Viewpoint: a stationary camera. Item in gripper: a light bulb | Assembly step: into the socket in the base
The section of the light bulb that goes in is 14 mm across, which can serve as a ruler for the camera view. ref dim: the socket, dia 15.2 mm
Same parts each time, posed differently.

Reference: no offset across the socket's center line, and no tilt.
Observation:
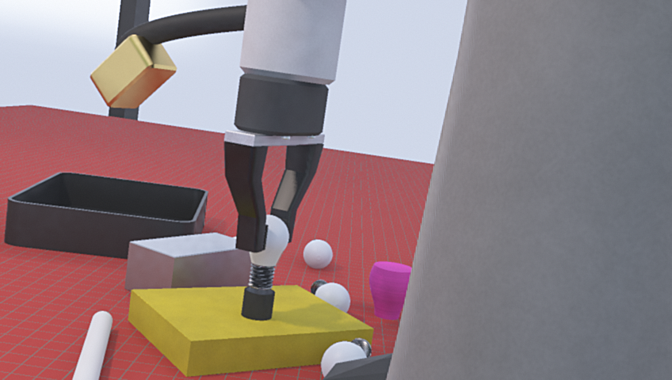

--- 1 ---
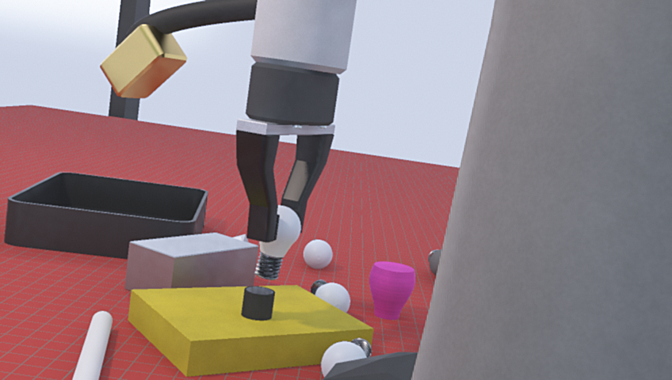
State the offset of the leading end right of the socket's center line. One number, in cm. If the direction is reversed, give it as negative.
0.24
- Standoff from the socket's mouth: 0.89 cm

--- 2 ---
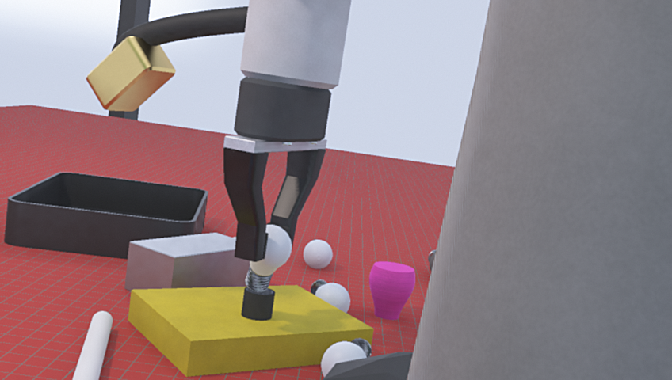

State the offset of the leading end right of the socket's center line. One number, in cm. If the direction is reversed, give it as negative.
-0.23

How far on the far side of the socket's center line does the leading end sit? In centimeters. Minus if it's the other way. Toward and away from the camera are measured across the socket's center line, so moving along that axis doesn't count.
0.09
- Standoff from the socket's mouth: 0.33 cm

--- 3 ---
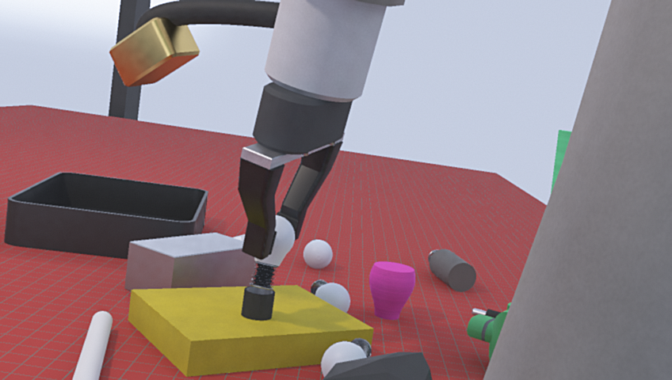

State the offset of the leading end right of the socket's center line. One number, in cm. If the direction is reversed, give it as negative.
0.05

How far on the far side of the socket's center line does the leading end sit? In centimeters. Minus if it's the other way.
-0.57
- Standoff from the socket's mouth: 0.33 cm

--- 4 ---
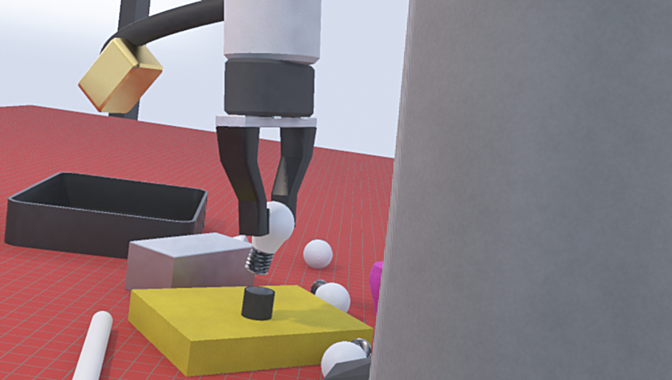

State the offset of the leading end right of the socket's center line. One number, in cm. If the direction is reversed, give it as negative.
-0.37

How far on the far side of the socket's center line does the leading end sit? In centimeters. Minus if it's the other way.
0.17
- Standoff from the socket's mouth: 1.10 cm

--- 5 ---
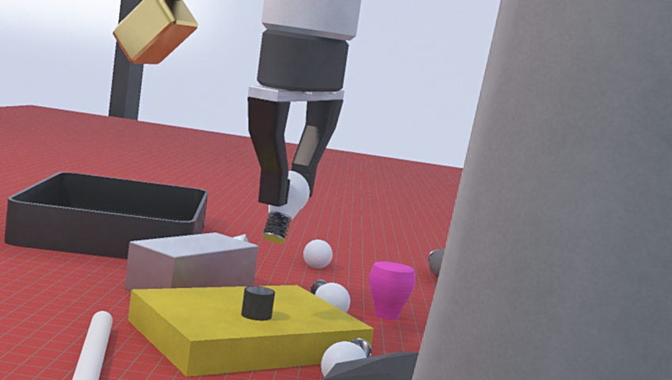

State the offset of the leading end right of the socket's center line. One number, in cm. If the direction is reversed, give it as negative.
0.37

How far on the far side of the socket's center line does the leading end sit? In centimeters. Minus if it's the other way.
-0.21
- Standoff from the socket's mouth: 3.11 cm

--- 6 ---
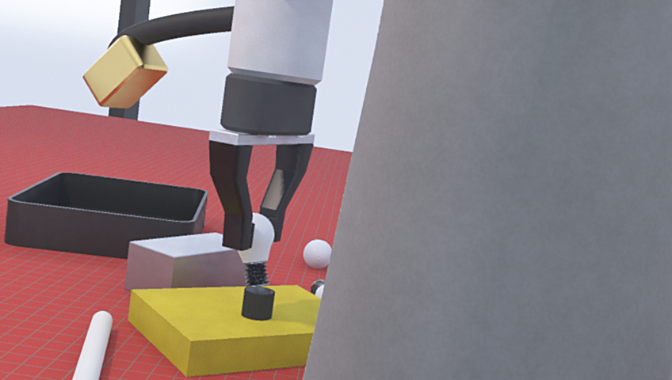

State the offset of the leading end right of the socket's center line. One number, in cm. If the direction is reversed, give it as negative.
-0.15

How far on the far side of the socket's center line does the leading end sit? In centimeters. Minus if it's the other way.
0.06
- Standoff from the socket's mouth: 0.25 cm

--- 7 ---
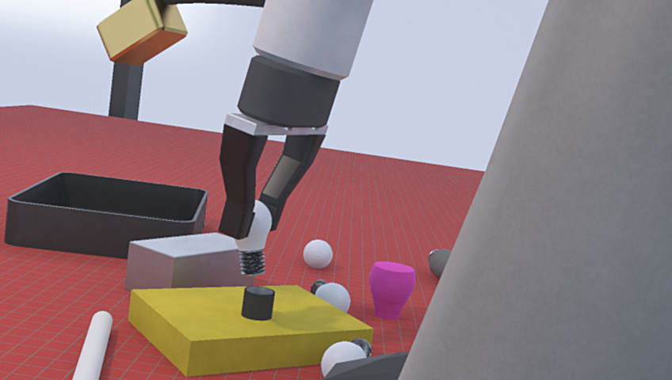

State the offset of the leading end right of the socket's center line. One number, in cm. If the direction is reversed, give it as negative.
-0.48

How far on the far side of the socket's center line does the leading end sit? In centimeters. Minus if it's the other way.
-1.11
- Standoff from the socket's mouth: 1.22 cm
